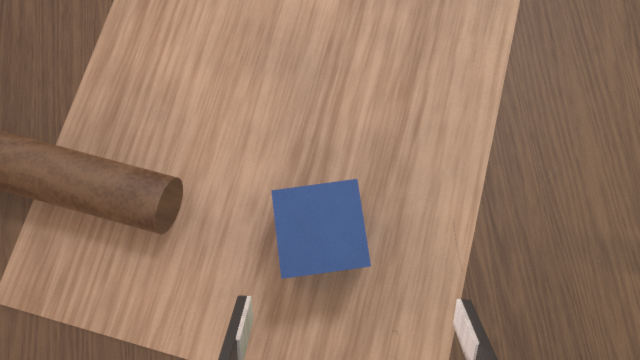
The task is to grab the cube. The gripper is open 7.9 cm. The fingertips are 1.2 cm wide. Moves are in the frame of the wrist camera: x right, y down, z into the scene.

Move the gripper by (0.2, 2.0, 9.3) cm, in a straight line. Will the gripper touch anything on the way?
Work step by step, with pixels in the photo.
Path of the gripper's tip: (353, 309) to (344, 297)
Height above the table: 9.2 cm to -0.3 cm
After 8.9 cm, a finger hits the table at (412, 307).
Answer: Yes.

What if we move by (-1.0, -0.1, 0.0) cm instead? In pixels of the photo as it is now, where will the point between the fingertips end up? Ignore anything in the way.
(328, 308)

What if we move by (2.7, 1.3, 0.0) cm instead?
(422, 344)
